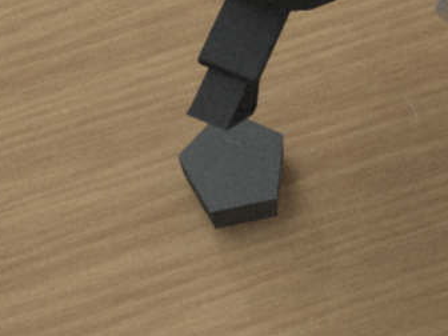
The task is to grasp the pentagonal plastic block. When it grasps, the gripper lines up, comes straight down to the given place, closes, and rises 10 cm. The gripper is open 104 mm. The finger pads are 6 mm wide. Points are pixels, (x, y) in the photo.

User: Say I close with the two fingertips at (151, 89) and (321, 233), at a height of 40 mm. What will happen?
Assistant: The fingers miss it, and close on air.
